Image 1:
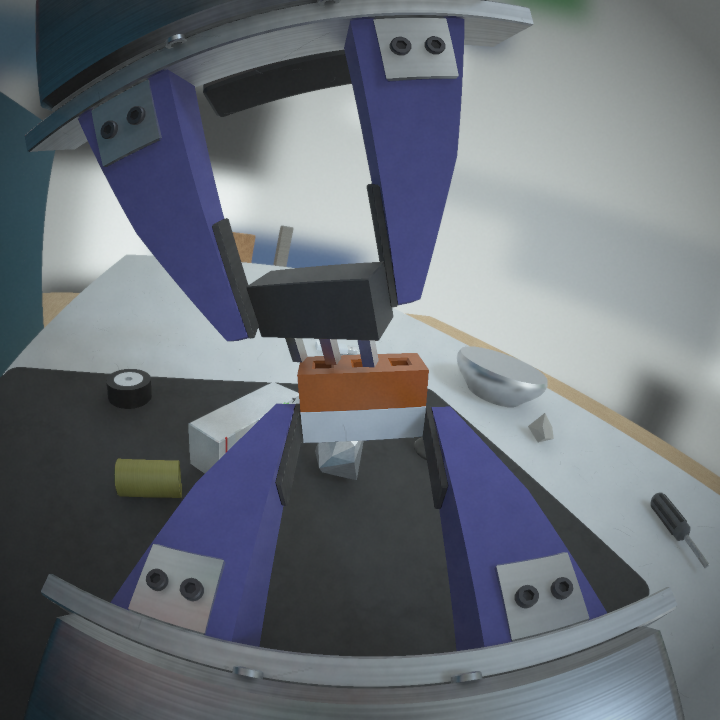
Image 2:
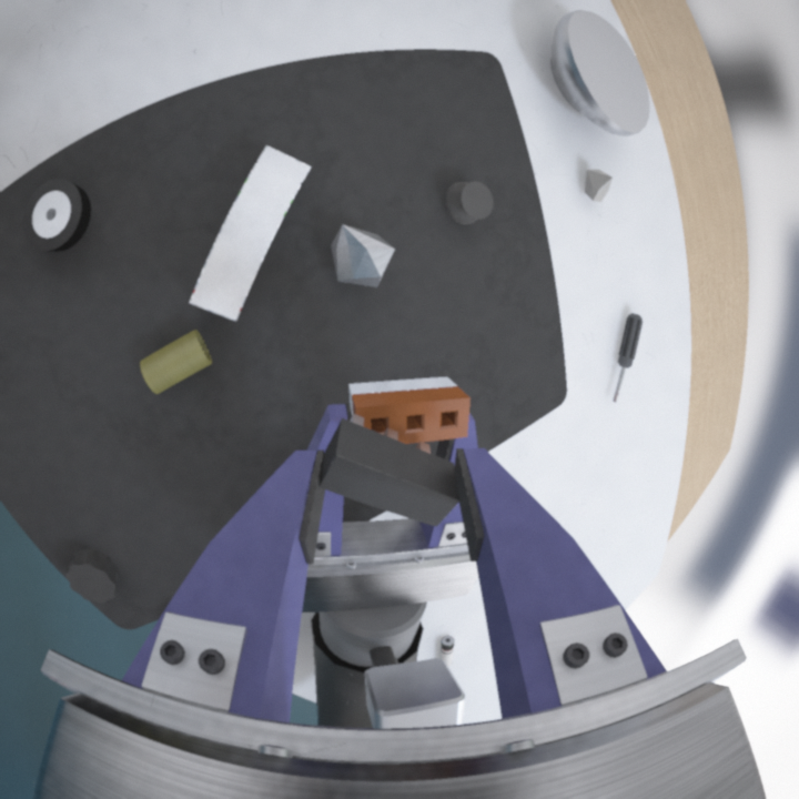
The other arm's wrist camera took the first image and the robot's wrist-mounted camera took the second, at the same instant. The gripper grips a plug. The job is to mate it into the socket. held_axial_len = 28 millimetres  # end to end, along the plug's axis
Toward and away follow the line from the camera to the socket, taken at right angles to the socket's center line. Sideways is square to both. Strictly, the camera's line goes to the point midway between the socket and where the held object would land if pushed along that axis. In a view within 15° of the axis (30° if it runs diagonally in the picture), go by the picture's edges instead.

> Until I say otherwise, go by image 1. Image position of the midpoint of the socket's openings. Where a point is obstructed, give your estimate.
(361, 362)
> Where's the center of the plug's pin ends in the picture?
(333, 361)
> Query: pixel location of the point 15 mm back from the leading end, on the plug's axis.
(322, 316)
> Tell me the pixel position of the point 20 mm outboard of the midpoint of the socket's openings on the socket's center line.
(361, 299)
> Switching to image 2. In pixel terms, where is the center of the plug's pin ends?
(390, 433)
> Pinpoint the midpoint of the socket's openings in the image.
(414, 423)
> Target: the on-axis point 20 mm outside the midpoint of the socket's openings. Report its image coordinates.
(432, 451)
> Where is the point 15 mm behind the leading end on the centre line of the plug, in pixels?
(390, 463)
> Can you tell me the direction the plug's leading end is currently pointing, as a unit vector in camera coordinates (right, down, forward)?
[-0.03, -0.52, 0.86]
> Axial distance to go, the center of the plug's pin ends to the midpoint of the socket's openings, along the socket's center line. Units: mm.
2 mm
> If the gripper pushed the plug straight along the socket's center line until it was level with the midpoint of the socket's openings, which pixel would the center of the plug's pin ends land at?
(389, 431)
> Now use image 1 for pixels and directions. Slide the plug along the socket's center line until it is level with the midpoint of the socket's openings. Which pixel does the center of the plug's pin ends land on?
(333, 366)
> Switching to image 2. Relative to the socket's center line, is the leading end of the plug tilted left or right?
Right
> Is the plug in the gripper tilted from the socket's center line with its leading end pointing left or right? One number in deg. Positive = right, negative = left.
14
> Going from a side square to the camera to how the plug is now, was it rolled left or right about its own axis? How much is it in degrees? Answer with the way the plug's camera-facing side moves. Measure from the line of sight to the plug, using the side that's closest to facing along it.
28 deg right
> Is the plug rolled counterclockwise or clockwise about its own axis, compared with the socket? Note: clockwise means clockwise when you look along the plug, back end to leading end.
Clockwise
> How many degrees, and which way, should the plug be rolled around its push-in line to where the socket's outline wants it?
27° counterclockwise.
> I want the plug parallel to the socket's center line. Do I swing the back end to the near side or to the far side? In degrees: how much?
5 deg to the near side
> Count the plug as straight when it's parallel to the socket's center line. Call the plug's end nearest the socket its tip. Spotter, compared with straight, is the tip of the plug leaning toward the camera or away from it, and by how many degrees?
Toward the camera, 5°
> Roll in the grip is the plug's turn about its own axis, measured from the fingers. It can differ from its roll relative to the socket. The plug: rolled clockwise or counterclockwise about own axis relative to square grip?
Clockwise
